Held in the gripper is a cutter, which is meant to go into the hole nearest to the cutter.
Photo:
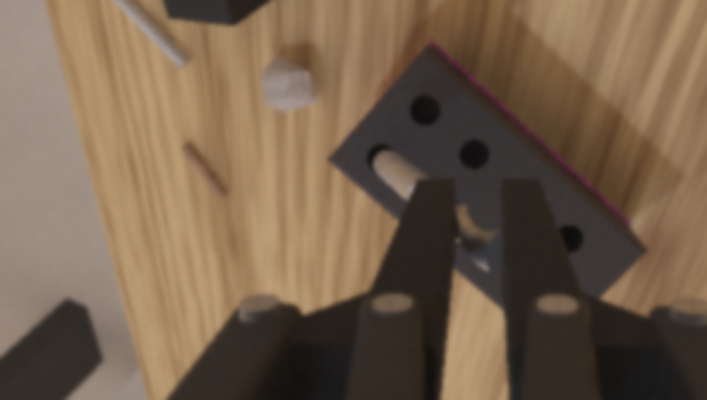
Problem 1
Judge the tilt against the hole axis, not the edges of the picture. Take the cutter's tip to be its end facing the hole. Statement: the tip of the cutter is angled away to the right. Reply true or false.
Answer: false
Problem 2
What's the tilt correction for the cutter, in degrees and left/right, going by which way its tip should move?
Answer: 21° right
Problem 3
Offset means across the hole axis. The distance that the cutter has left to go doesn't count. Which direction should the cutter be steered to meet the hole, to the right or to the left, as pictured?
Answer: It should be steered to the left.
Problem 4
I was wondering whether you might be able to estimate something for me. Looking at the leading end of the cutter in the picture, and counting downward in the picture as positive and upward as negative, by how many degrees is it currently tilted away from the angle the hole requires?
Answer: -2°
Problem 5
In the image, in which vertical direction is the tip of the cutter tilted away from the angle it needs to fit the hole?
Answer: Up
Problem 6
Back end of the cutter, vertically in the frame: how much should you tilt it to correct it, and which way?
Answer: 2°, up
